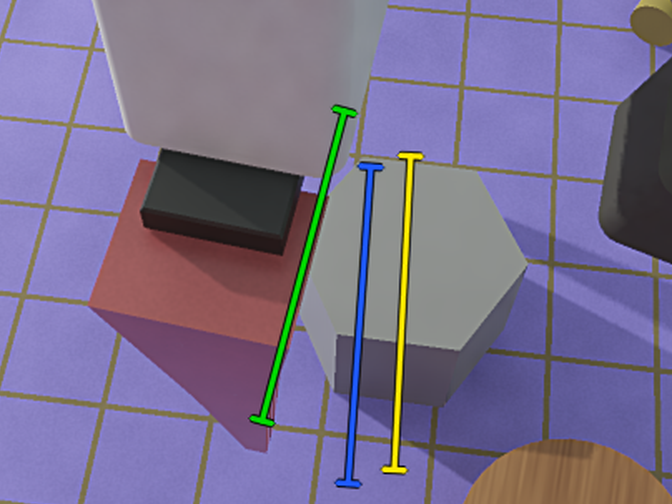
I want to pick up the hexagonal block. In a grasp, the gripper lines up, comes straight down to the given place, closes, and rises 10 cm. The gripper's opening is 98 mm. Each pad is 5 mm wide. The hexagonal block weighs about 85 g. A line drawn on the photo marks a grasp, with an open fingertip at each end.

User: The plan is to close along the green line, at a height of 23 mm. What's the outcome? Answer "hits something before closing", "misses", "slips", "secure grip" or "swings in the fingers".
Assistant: slips
